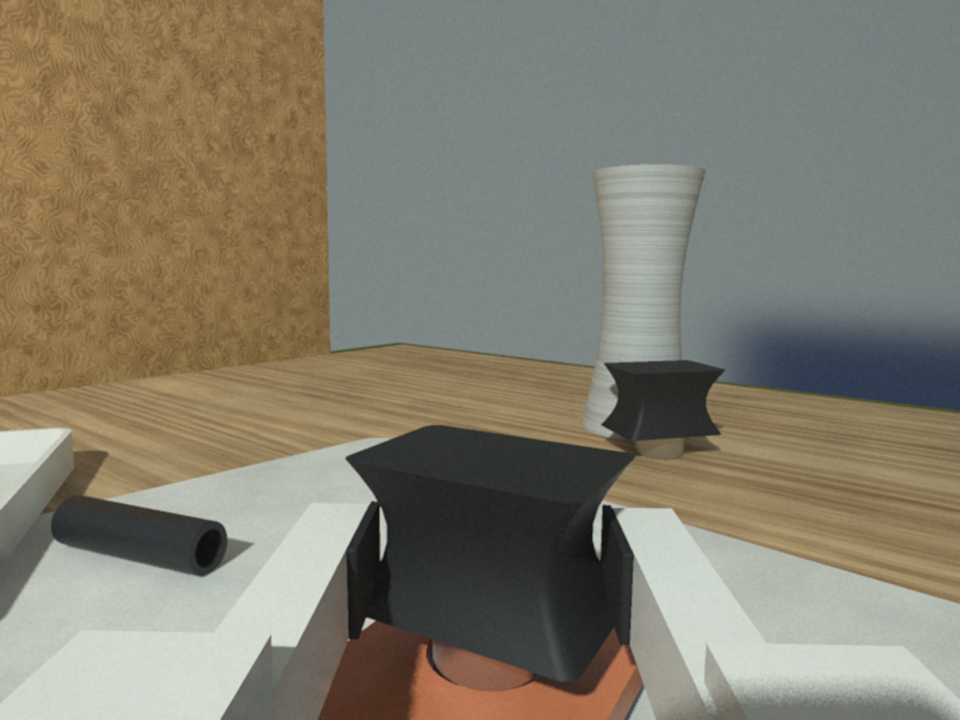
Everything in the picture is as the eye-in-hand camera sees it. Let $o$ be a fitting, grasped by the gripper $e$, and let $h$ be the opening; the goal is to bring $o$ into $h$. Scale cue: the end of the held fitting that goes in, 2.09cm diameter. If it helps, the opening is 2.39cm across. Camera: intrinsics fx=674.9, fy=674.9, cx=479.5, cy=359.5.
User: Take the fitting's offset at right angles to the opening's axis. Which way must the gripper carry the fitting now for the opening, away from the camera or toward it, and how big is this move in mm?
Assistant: Away from the camera, 2 mm.

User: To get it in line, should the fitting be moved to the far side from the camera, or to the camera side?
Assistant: To the far side from the camera, 2 mm.
